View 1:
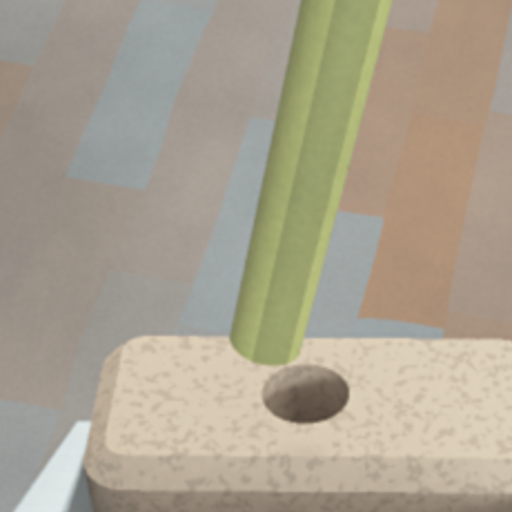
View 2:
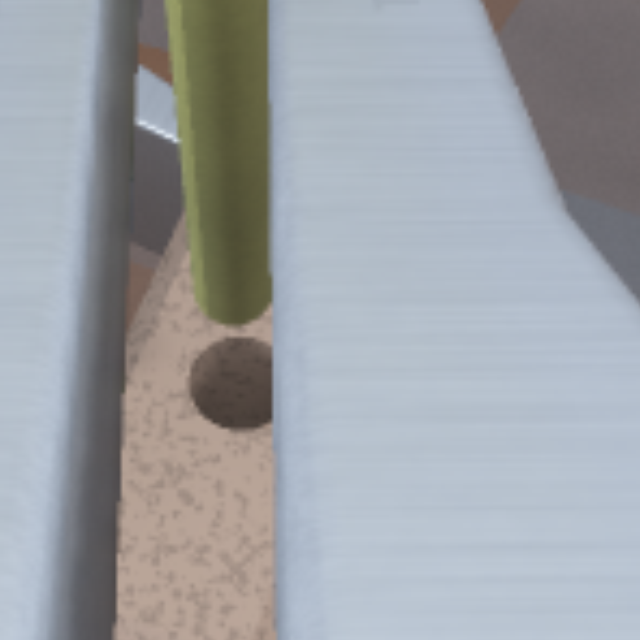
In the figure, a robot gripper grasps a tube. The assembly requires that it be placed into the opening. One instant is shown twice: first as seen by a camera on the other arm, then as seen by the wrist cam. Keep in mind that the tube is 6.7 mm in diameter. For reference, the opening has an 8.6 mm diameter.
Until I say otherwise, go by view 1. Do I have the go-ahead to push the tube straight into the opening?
Not yet. Swing the tube's back end 13.0° to the left, pivoting on its tip. Shift the tube 3.6 mm to the right and 1.8 mm away from the viewer. Then guide it straight in.
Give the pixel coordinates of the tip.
(265, 342)
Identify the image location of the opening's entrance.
(305, 393)
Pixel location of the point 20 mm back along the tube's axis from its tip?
(310, 153)
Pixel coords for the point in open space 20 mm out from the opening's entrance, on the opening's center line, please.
(300, 222)
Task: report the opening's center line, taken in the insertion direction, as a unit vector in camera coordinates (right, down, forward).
[-0.02, 0.69, 0.72]
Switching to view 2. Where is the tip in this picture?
(233, 285)
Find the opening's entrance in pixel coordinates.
(240, 382)
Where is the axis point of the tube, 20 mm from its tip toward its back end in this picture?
(228, 194)
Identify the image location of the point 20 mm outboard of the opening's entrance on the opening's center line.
(247, 246)
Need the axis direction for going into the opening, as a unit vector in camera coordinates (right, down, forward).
[-0.02, 0.72, 0.70]
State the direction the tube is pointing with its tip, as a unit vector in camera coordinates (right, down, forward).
[0.02, 0.55, 0.84]
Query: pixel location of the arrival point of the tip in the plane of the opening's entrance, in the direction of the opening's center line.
(231, 340)
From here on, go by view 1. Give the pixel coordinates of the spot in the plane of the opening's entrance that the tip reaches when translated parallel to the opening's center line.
(269, 407)
